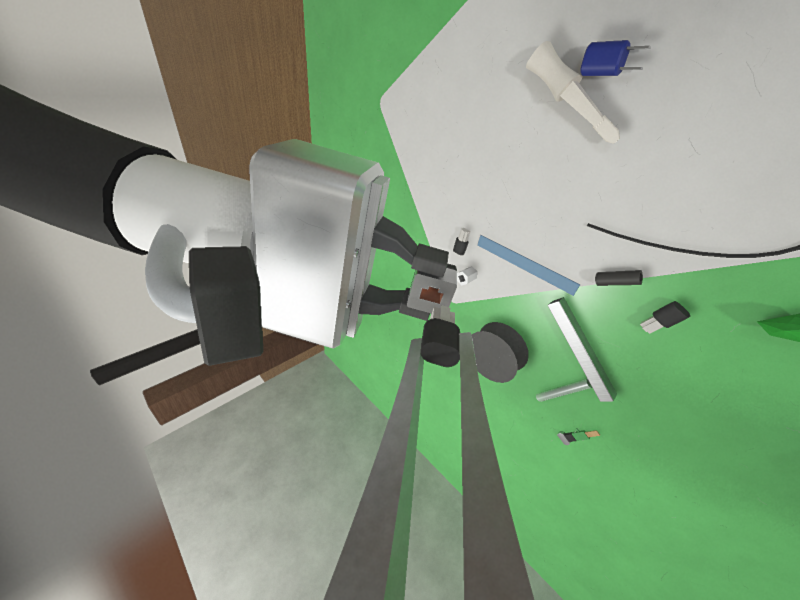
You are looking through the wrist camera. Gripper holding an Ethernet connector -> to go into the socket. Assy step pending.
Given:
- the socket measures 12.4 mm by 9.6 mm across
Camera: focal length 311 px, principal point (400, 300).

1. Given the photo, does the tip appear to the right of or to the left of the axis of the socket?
Right

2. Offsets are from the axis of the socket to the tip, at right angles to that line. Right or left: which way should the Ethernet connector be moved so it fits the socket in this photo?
left
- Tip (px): (442, 314)
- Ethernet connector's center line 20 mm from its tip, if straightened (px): (441, 338)

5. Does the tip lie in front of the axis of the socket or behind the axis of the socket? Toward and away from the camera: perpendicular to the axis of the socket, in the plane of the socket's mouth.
Behind

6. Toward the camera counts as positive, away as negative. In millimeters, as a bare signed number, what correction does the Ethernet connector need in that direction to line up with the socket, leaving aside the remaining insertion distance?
4.3
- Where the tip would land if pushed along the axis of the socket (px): (443, 303)

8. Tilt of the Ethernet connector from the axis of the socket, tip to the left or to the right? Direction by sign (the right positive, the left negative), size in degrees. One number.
1

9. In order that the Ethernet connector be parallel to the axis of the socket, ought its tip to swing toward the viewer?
Yes

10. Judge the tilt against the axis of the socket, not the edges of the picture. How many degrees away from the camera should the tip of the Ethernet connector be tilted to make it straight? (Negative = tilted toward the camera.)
-5°
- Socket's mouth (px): (431, 296)
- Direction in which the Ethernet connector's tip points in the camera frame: [0.15, -0.48, 0.86]
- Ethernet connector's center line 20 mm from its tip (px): (441, 335)
